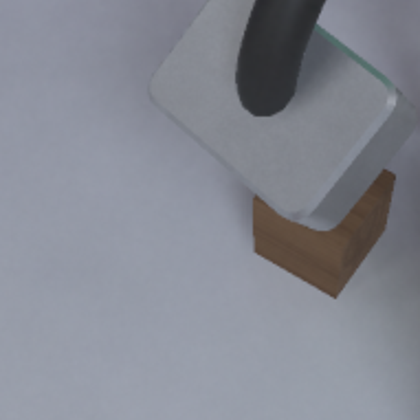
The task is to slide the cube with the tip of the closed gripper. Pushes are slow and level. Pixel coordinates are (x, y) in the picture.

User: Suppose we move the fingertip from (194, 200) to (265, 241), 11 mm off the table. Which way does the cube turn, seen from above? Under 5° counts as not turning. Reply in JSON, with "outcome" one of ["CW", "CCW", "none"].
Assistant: {"outcome": "CCW"}
